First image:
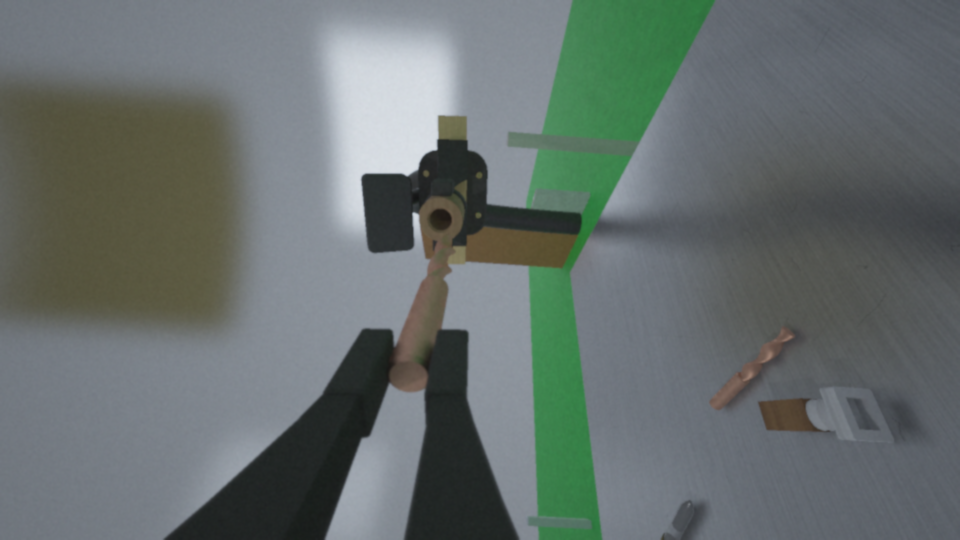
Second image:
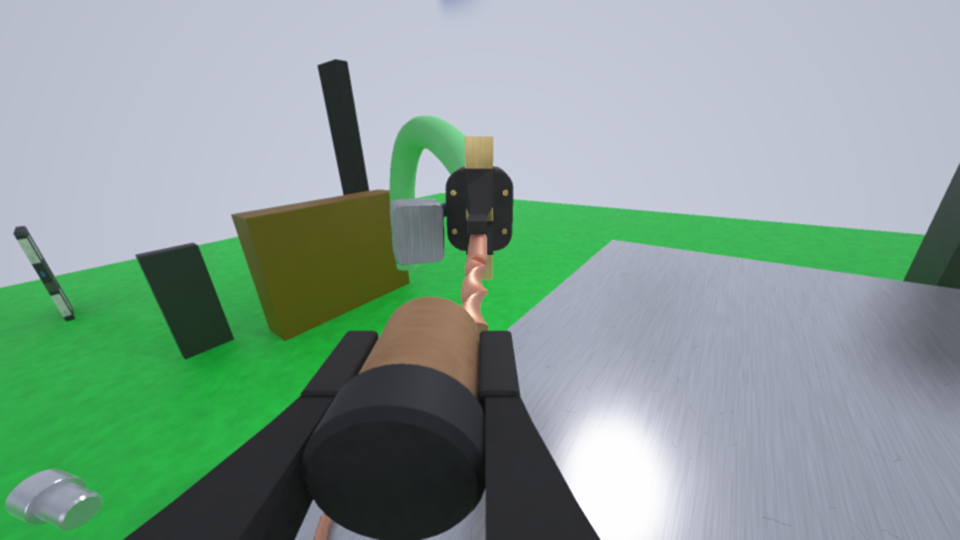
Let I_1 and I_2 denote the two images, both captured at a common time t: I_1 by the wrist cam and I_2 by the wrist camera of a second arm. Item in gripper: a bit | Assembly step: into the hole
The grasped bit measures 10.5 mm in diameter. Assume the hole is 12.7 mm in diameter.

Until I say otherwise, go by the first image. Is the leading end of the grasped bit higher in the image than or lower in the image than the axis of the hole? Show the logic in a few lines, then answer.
Leading end at [447, 243], hole at [440, 220]
Gap along the axis ≈ 12.3 mm
Pushed straight in, it lands at [449, 237]
Its miss has a component of 17.1 px down in the image
Scale that way ≈ 1.74 px/mm
Offset = 17.1 / 1.74 = 9.8 mm
So: lower
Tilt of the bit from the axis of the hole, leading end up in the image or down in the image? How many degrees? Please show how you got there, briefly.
Leading end at [447, 243]
50 mm back along its center line: [436, 279]
If it were straight, that would be at [436, 279]
The difference has a component of 0.0 px up in the image
At about 2.41 px/mm, that's 0.0 / 2.41 = 0.0 mm
Its rear end leans asin(0.0 / 50) = 0° that way
So: 0 degrees
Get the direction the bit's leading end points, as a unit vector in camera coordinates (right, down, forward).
[-0.03, -0.34, 0.94]
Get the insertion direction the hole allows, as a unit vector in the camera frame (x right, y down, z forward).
[-0.03, -0.34, 0.94]
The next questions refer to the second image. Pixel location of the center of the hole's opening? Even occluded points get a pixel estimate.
[433, 338]
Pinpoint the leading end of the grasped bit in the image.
[471, 329]
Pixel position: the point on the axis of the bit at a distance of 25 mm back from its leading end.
[474, 294]
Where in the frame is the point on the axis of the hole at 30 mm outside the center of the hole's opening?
[446, 291]
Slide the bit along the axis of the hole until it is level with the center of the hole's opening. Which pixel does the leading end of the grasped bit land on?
[470, 353]
